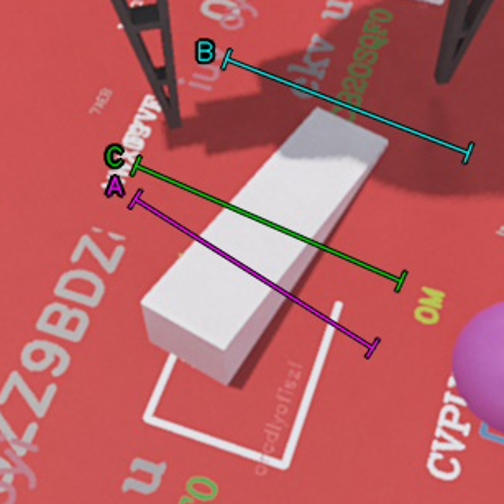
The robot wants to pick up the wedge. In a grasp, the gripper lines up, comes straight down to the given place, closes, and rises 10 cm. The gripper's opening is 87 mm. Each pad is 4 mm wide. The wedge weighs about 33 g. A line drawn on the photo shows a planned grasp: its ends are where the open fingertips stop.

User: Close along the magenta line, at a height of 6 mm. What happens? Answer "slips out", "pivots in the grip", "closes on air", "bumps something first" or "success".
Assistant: success
